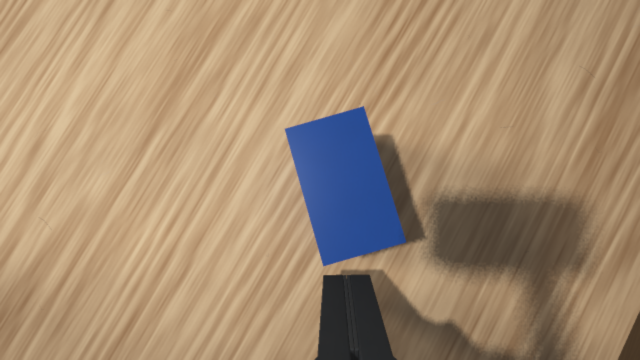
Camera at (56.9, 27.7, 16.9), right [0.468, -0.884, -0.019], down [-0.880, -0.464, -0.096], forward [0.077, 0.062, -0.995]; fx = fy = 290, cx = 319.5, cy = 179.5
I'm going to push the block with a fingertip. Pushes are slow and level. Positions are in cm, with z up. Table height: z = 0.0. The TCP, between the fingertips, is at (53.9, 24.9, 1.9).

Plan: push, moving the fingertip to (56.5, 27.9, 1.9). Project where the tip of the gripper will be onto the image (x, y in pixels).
(317, 213)

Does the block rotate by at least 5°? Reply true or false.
true

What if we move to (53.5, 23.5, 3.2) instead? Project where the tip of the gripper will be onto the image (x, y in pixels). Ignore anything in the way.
(371, 318)

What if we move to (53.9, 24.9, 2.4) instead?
(346, 290)

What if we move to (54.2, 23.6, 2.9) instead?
(375, 303)
